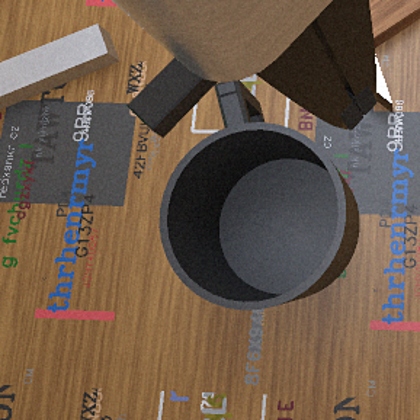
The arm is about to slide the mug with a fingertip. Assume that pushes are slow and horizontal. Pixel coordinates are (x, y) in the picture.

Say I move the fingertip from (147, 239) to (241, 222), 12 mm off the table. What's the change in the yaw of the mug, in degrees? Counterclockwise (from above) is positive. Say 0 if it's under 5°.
0
